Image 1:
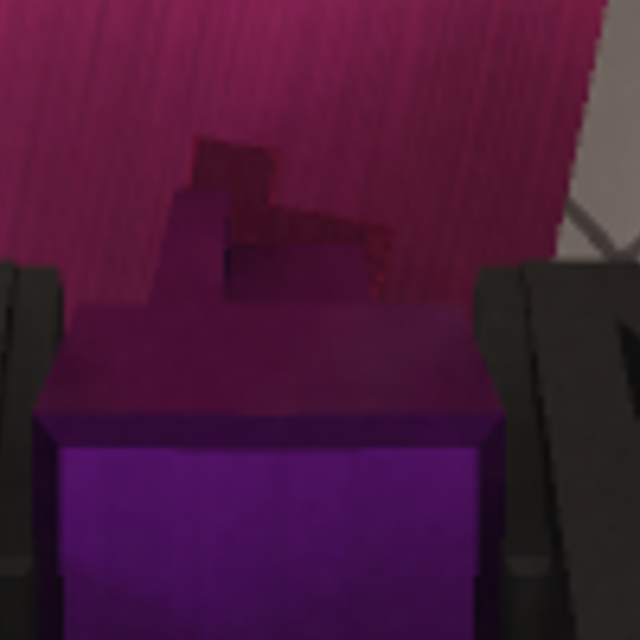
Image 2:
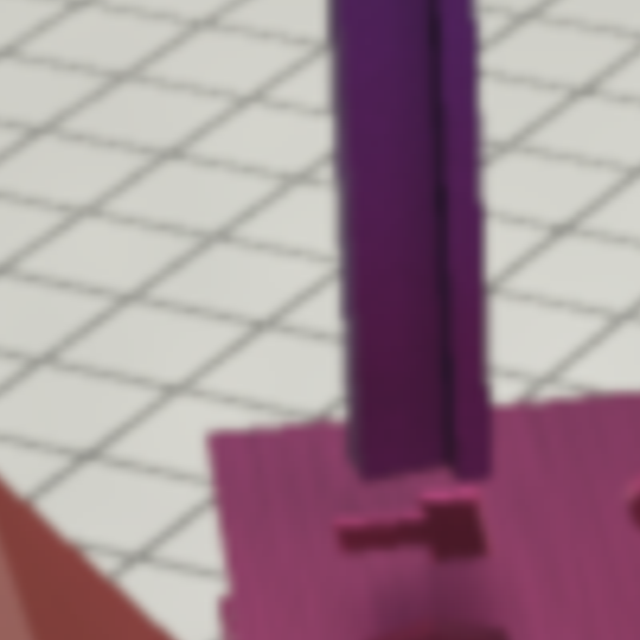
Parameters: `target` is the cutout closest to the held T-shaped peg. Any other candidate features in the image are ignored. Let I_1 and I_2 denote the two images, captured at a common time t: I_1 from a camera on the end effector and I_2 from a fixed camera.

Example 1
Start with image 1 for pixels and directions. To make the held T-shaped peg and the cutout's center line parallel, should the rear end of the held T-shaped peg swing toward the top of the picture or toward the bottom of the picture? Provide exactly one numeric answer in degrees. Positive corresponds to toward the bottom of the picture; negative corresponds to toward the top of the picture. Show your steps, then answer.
Tip at x=268, y=279
50 mm back along its center line: x=268, y=435
If it were straight, that would be at x=265, y=520
The difference has a component of 84.7 px toward the top of the picture
At about 21.46 px/mm, that's 84.7 / 21.46 = 3.9 mm
Its rear end leans asin(3.9 / 50) = 4° that way, so its tip points toward the bottom of the picture
Answer: 4

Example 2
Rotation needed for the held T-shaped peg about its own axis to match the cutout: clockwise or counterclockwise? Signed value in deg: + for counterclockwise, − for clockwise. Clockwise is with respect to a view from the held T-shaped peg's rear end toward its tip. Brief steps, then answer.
Across its tip, its midline runs from x=186, y=279 to x=351, y=279
Matched to the cutout, that would run from x=187, y=263 to x=349, y=294
So it's rolled about 11° counterclockwise
Answer: -11

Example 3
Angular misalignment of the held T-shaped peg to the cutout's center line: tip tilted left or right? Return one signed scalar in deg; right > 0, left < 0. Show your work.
Tip at x=268, y=279
50 mm back along its center line: x=268, y=435
If it were straight, that would be at x=265, y=520
The difference has a component of 3.1 px right
At about 22.73 px/mm, that's 3.1 / 22.73 = 0.1 mm
Its rear end leans asin(0.1 / 50) = 0° that way
Answer: 0

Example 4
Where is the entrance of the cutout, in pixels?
x=279, y=259

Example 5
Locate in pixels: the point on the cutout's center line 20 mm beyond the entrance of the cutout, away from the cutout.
x=280, y=334

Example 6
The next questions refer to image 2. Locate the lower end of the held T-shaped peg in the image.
x=415, y=463

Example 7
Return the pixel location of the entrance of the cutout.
x=411, y=529

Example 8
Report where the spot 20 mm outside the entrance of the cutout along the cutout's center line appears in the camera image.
x=398, y=321

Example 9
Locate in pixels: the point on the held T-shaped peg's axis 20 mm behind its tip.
x=407, y=262

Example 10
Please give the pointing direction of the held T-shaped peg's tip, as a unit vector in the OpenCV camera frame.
[0.00, 0.90, 0.43]

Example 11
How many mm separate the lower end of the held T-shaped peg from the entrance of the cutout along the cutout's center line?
6.3 mm

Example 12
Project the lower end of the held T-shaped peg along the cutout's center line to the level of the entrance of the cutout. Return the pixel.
x=419, y=529

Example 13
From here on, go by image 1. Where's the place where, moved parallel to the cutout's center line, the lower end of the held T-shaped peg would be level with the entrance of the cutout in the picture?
x=269, y=257
